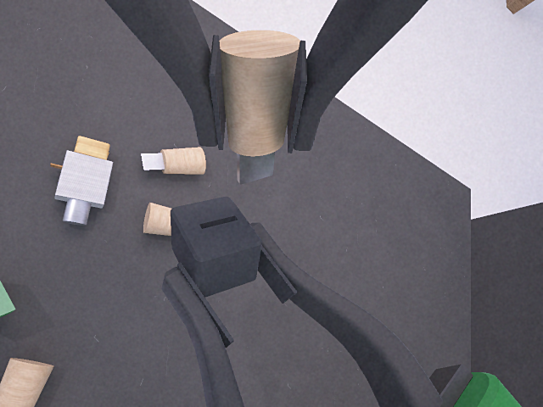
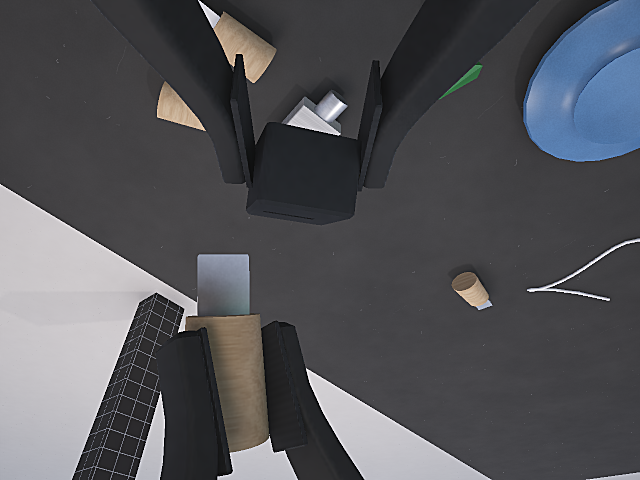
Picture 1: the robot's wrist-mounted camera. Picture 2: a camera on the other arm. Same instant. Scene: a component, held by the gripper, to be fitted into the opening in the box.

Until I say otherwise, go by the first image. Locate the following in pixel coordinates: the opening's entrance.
(219, 222)
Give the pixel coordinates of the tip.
(255, 178)
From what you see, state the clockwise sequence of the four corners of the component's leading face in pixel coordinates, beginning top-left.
(238, 181), (269, 172), (272, 175), (240, 184)
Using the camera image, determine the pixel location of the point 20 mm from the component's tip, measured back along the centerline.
(257, 132)
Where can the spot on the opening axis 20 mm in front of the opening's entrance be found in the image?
(221, 175)
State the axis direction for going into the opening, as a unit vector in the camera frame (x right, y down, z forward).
[-0.14, 0.78, 0.61]
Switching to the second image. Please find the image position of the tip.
(223, 254)
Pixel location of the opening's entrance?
(289, 215)
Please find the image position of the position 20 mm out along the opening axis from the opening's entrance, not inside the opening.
(279, 288)
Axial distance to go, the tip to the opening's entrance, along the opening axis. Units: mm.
13 mm
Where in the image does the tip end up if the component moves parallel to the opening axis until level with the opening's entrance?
(229, 208)
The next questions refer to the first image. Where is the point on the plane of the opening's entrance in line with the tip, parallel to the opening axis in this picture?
(251, 205)
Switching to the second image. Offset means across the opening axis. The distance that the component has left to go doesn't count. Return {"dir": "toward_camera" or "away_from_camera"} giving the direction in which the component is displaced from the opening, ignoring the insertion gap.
{"dir": "away_from_camera"}
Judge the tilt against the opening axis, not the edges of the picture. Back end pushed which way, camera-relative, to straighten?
Away from the camera.
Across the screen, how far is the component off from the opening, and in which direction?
16 mm to the left
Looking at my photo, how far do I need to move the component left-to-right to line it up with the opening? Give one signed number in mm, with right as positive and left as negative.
+16 mm
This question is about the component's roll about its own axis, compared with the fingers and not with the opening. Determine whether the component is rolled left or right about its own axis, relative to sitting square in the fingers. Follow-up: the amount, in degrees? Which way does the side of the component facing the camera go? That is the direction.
27° left
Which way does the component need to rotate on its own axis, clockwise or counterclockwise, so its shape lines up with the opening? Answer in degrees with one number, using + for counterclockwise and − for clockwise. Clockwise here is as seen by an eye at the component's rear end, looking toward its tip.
+1
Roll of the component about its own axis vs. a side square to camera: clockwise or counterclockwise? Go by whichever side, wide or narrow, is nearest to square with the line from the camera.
clockwise
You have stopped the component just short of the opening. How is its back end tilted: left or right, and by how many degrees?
Right, 8°
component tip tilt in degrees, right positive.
-8
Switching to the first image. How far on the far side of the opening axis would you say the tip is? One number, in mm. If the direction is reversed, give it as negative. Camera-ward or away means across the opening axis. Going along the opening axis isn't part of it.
+12
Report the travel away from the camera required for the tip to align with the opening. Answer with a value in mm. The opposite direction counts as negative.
-12
